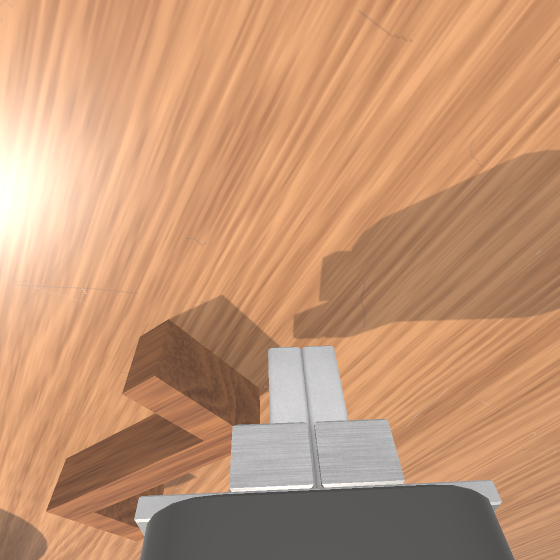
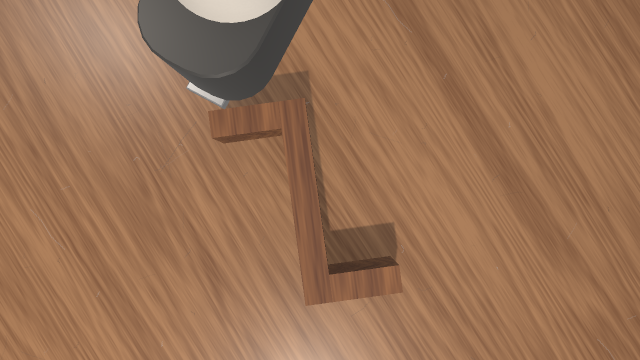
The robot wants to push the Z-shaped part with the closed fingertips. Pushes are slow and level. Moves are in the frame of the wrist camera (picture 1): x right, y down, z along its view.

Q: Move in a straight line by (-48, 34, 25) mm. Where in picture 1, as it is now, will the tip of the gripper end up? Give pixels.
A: (186, 422)

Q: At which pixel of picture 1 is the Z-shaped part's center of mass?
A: (149, 452)

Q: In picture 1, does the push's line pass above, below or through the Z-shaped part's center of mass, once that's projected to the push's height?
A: Through it

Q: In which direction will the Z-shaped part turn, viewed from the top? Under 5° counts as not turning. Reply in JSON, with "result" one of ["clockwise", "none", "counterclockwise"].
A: {"result": "none"}

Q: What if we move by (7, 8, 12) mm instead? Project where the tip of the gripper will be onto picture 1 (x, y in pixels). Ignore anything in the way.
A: (316, 369)
